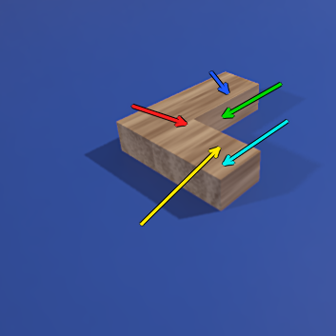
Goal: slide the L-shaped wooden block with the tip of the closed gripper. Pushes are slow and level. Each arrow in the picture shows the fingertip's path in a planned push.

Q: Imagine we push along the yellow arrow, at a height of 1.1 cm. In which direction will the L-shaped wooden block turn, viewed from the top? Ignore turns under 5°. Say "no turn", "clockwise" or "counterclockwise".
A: counterclockwise
